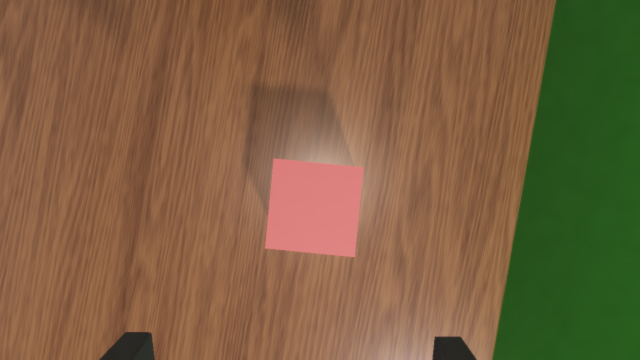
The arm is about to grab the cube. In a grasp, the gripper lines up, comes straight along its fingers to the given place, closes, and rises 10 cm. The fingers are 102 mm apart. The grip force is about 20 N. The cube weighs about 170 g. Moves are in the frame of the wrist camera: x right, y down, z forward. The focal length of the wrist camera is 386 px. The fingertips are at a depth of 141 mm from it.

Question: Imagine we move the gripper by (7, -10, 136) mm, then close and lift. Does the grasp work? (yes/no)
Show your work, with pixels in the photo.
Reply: Open fingertips: (245, 253) and (387, 255)
Their height above the table: 27 mm
Way in: clear.
The fingers overlap it by 12 mm from their tips.
They meet a corner or a slope.
That's too steep for friction to hold.
Answer: no

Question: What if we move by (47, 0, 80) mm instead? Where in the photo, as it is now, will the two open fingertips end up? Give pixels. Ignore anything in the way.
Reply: (295, 289) and (473, 292)

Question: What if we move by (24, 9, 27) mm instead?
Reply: (235, 343) and (469, 346)

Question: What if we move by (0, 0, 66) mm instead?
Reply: (206, 296) and (396, 299)

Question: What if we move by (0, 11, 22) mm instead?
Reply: (176, 353) and (417, 357)

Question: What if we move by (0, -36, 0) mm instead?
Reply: (154, 252) and (432, 255)

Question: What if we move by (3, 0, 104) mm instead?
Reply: (228, 278) and (389, 280)

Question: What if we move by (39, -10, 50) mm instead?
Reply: (276, 286) and (482, 289)
